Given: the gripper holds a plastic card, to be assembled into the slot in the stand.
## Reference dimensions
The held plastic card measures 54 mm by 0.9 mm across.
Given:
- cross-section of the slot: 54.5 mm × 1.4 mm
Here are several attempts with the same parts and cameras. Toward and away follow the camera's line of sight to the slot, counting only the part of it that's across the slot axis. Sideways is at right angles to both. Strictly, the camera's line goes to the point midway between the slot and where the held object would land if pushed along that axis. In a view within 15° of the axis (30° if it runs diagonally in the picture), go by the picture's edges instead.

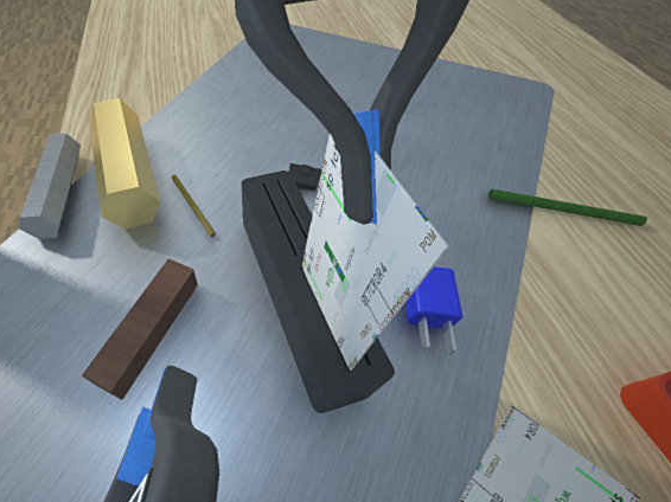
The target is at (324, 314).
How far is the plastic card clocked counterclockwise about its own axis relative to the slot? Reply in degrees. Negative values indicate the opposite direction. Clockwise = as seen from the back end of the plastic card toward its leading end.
0

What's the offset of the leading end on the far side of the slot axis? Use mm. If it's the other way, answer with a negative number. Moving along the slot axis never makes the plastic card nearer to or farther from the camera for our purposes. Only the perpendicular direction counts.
0.0

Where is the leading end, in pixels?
(324, 314)

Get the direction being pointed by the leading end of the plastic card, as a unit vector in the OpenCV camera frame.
[0.02, 0.54, 0.84]

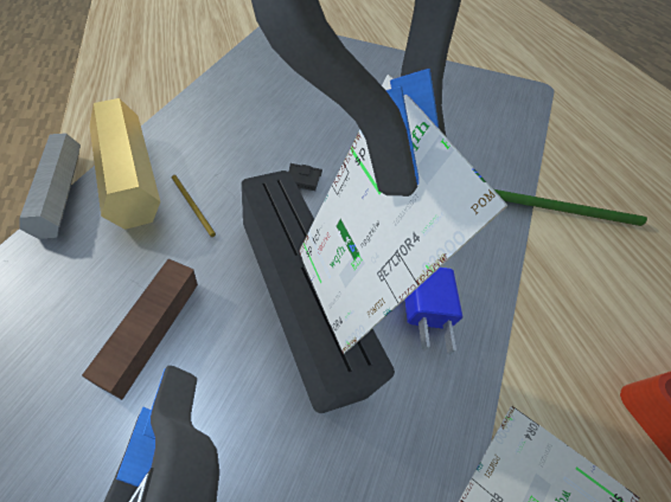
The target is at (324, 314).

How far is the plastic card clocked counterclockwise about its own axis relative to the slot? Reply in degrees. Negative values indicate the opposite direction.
-1

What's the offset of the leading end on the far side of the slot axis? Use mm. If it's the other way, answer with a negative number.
4.8

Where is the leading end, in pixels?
(319, 298)

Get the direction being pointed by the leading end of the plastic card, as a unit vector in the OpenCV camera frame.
[-0.18, 0.56, 0.81]

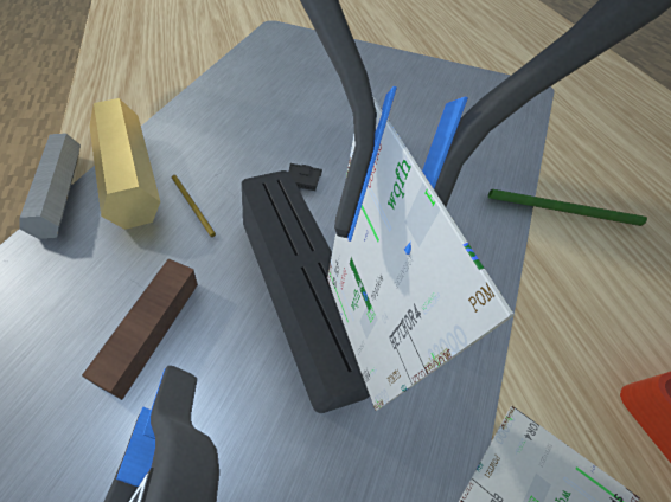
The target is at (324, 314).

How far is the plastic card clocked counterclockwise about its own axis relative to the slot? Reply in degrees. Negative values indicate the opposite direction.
-6

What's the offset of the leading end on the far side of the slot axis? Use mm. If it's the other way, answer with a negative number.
-13.1

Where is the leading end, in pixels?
(350, 337)

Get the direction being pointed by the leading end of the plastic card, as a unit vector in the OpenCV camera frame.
[0.11, 0.50, 0.86]

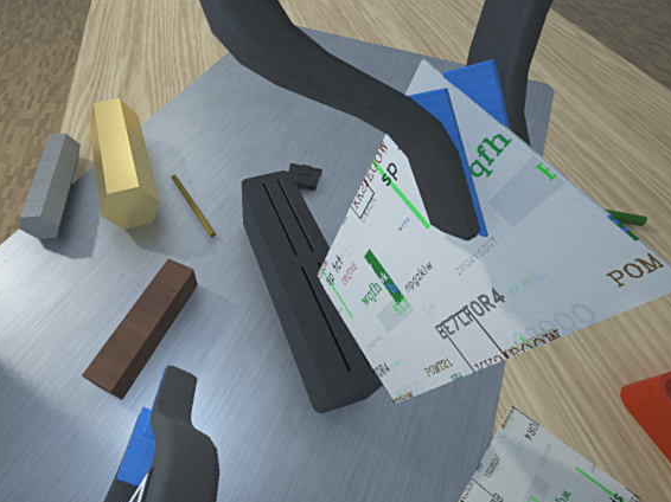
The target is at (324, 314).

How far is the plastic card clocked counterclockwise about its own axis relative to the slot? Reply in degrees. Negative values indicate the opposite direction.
7

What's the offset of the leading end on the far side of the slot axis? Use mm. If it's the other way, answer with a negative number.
-13.3

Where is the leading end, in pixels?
(353, 334)

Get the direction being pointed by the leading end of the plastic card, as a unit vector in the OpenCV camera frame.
[-0.07, 0.51, 0.86]

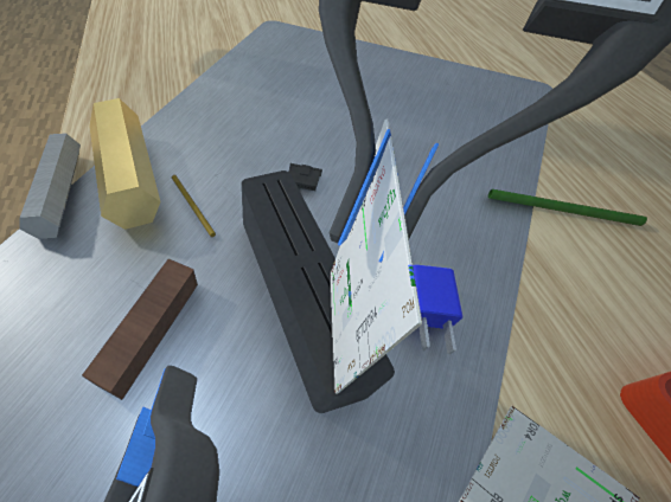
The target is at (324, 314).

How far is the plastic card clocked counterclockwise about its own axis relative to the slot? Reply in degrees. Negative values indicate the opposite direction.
-21

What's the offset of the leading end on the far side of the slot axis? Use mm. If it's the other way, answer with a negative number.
-6.4

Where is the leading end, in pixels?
(333, 329)

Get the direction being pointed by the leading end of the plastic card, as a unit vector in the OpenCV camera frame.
[0.05, 0.46, 0.89]

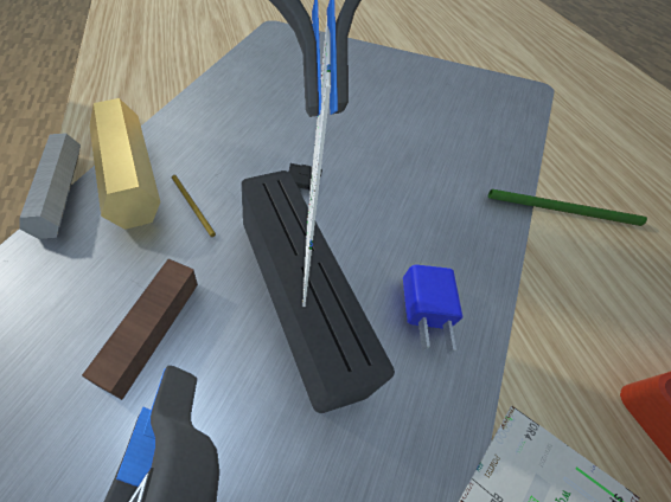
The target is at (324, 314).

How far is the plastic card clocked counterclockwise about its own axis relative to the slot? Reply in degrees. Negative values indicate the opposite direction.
-25

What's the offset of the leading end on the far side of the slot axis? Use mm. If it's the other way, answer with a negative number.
18.1

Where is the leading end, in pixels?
(306, 258)

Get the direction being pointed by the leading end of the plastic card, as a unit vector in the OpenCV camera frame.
[0.06, 0.64, 0.76]
